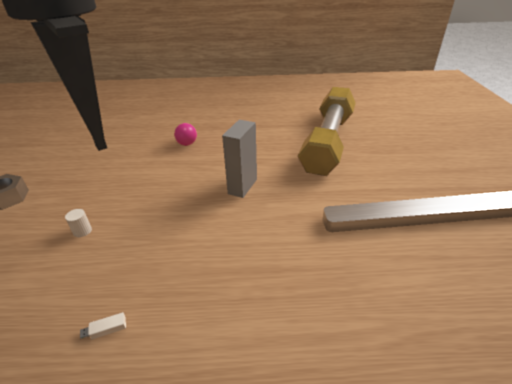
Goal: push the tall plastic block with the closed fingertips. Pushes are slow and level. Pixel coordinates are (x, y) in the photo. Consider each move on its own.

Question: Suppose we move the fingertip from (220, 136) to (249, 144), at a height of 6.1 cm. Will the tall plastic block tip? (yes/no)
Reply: yes

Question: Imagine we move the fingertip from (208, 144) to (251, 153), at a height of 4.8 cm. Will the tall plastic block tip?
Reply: Yes.
